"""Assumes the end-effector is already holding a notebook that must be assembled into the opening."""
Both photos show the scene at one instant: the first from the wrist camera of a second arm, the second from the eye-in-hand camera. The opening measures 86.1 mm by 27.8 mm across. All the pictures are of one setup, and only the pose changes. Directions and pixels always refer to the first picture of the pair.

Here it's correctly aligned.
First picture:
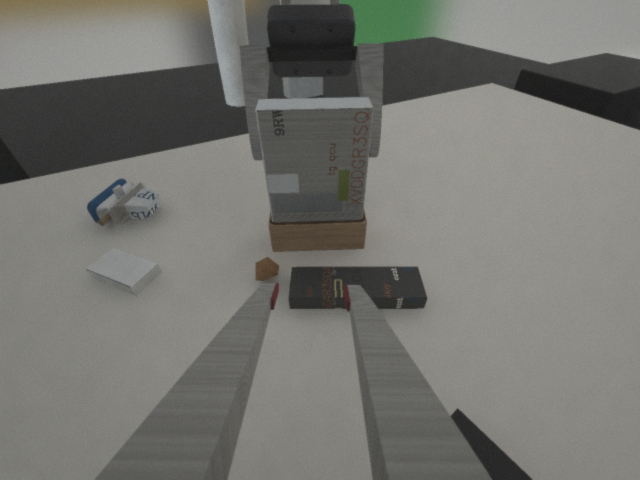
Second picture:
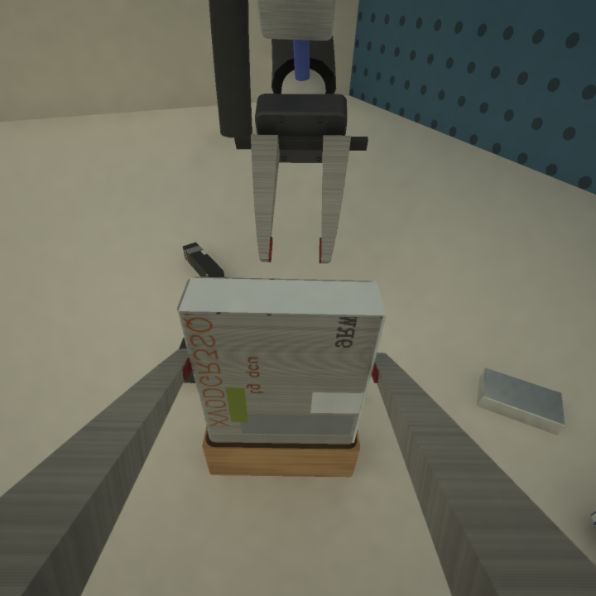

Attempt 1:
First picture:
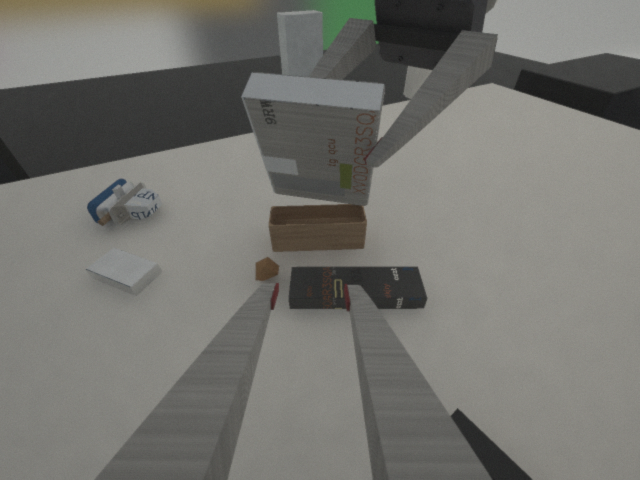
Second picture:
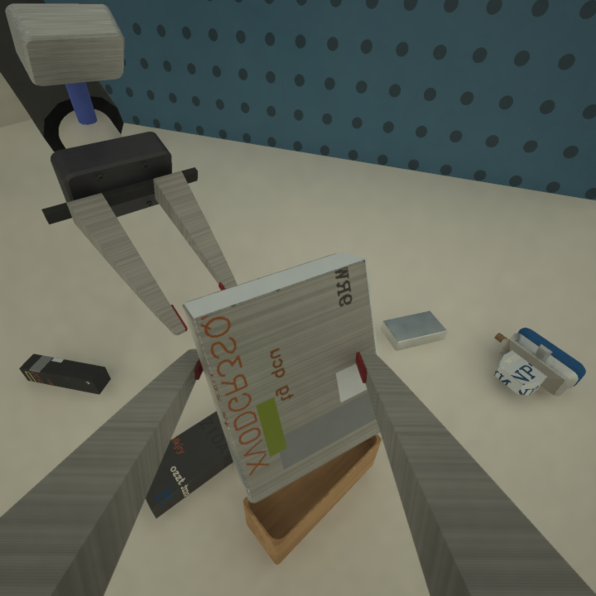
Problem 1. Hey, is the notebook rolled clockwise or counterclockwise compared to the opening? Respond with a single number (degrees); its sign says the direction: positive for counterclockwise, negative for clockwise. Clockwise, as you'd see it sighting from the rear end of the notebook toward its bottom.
-14.0
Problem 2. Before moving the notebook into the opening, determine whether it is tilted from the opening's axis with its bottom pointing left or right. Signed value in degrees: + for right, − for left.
2.9
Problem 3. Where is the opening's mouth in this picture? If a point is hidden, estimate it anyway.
(317, 214)
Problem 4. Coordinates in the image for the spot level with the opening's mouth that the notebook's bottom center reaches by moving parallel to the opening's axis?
(322, 214)

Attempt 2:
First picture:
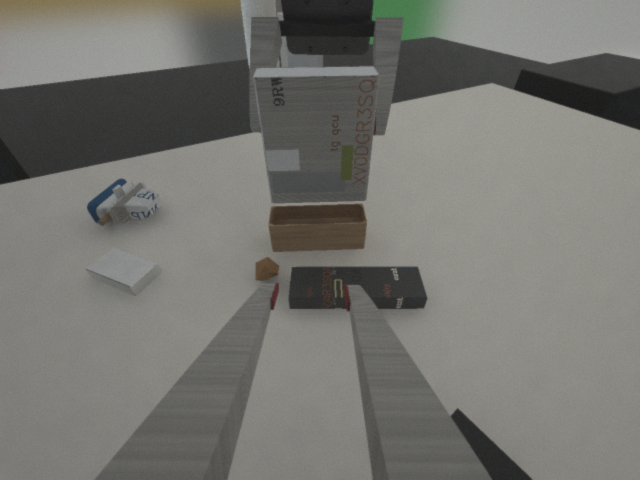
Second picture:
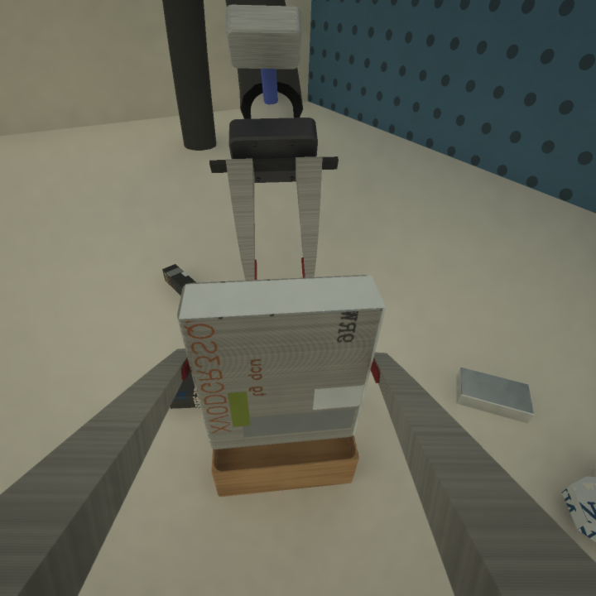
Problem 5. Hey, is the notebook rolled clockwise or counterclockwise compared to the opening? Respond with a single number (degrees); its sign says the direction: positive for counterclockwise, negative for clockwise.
0.0
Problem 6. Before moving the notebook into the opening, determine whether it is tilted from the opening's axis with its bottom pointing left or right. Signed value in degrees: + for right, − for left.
0.0
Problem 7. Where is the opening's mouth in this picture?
(317, 214)
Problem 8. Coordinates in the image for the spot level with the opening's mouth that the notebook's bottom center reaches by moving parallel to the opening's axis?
(319, 214)

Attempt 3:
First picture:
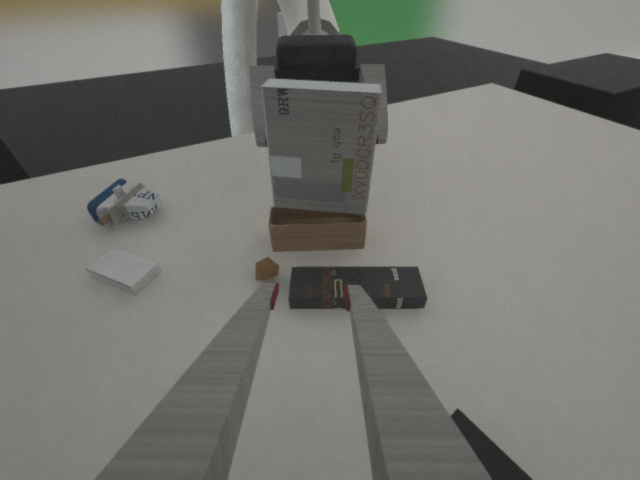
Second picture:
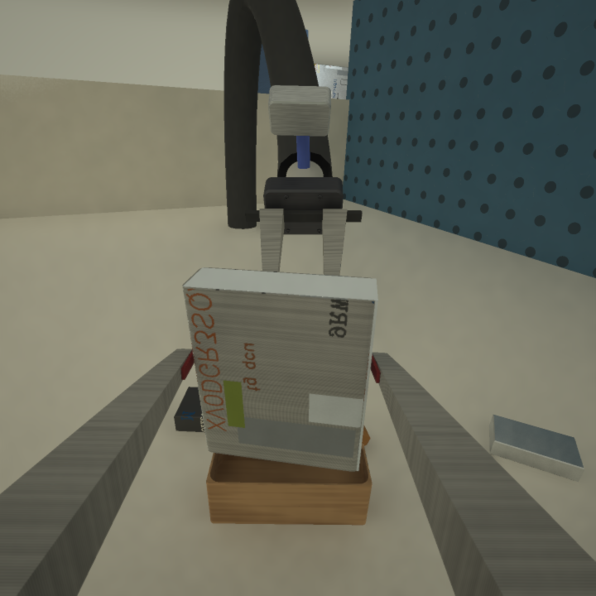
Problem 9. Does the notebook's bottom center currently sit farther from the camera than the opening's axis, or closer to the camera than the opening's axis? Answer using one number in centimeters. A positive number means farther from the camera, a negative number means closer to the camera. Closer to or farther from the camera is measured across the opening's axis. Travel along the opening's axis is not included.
-0.07
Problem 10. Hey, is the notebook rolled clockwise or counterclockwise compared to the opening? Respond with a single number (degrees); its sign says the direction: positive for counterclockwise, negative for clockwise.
-9.3
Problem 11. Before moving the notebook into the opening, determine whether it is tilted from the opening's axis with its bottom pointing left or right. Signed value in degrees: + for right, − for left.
-1.4
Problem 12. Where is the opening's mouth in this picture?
(317, 214)
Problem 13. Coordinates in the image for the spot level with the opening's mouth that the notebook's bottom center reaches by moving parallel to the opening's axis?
(321, 214)

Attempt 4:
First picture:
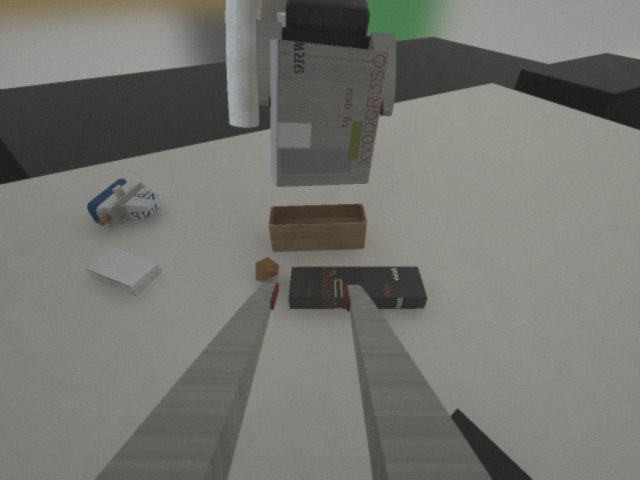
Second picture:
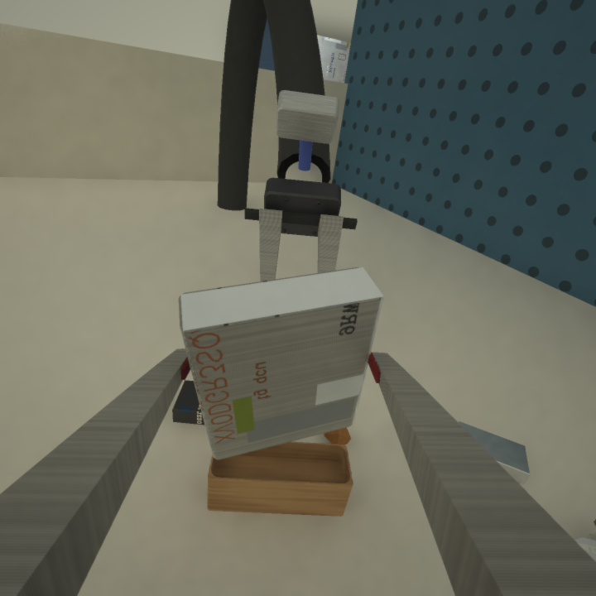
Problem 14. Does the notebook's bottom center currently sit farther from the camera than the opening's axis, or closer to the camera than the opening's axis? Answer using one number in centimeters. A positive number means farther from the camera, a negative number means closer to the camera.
0.22
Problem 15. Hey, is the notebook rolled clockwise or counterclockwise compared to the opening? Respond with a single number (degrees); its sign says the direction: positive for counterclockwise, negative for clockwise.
15.1
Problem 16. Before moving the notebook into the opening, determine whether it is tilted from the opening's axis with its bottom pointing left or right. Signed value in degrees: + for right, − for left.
-5.5
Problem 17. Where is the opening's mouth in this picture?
(317, 214)
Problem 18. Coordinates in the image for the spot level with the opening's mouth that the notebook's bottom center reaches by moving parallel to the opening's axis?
(321, 212)

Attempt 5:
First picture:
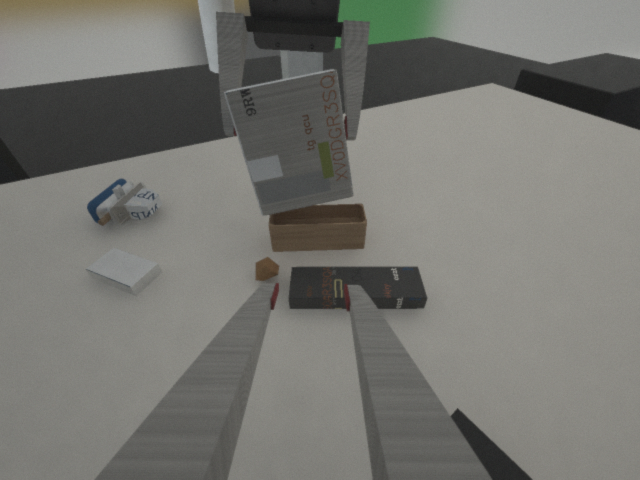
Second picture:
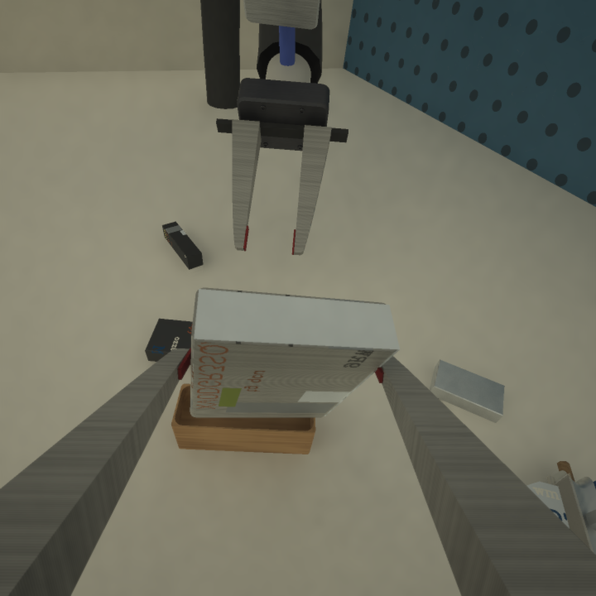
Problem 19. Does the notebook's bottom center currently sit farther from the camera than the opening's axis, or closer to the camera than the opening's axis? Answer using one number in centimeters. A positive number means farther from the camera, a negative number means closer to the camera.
0.11
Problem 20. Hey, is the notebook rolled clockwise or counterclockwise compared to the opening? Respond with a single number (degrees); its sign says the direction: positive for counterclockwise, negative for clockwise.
6.1
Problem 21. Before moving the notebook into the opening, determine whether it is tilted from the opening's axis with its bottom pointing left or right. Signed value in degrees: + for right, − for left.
9.0
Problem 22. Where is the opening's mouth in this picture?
(317, 214)
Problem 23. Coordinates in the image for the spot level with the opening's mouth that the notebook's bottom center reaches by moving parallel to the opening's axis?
(308, 213)
